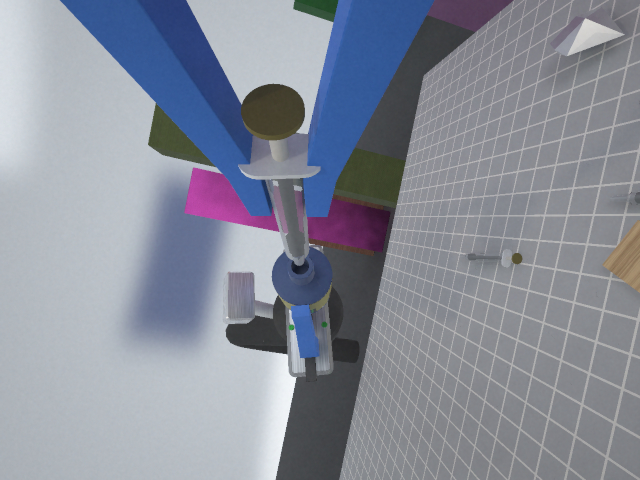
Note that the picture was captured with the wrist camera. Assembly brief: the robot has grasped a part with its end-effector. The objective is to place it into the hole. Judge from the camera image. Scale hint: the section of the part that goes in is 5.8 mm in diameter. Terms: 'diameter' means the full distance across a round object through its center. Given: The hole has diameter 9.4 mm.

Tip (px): [299, 260]
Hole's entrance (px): [300, 265]
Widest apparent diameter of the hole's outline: 18 px
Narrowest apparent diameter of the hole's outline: 17 px
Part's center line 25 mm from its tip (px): [296, 242]
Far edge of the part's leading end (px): [298, 256]
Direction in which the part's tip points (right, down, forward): [-0.01, 0.34, 0.94]
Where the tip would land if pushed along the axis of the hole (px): [302, 273]
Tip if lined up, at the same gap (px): [296, 252]
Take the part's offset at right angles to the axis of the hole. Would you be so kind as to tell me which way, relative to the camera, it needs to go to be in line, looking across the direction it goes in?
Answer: Away from the camera
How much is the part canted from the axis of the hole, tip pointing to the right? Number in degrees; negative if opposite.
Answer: -1
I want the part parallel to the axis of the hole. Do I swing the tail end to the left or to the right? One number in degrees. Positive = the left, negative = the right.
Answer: 1
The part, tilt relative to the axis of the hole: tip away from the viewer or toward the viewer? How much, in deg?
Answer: 0°
